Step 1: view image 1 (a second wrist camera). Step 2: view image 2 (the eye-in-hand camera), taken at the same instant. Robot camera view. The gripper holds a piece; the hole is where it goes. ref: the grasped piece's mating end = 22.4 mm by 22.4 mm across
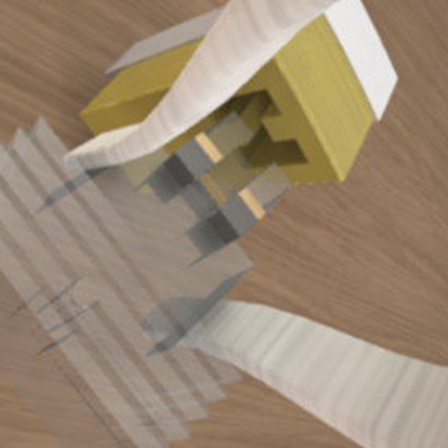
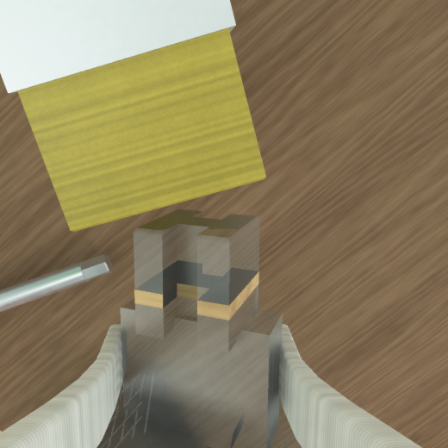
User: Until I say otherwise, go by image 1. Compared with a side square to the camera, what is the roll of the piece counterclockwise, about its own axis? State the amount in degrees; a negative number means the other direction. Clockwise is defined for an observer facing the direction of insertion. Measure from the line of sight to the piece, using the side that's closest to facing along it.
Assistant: -1
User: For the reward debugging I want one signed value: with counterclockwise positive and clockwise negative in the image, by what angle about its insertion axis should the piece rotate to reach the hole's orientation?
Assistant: -22°
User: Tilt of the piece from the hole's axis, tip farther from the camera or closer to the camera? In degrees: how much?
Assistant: farther, 13°
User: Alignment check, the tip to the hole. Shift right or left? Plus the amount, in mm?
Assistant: left, 2 mm
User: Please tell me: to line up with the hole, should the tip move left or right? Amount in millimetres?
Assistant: left, 2 mm
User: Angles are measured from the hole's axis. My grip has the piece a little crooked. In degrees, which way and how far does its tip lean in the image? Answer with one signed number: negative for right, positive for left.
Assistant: -10°
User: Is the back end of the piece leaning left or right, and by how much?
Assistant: Left, 10°
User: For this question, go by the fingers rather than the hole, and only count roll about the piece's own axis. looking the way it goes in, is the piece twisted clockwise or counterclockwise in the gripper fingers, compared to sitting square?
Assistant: counterclockwise
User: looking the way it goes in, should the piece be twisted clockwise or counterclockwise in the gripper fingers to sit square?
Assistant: clockwise
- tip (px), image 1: (237, 168)
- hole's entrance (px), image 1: (253, 132)
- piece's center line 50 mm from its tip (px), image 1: (103, 276)
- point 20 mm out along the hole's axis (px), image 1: (217, 184)
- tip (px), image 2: (200, 221)
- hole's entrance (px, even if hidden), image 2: (174, 182)
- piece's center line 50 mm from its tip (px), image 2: (200, 415)
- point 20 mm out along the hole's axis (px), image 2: (199, 261)
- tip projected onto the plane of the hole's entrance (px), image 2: (187, 177)
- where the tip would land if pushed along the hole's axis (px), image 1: (256, 141)
